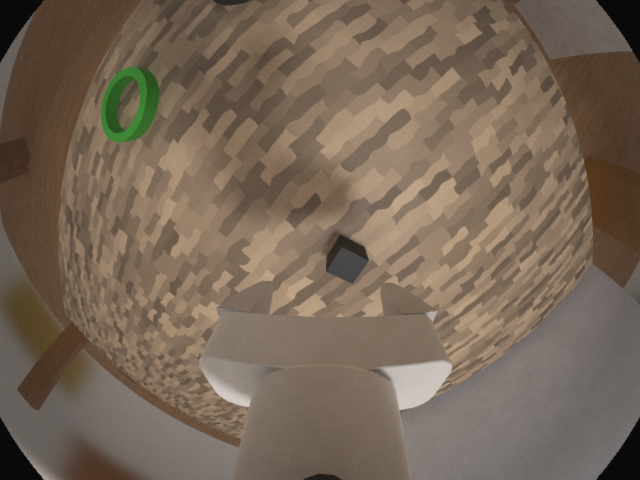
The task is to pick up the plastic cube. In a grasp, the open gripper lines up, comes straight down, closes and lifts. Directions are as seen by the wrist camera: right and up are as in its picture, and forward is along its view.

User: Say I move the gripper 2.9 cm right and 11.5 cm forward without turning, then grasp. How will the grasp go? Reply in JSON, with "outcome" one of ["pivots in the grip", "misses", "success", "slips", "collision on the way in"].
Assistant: {"outcome": "success"}
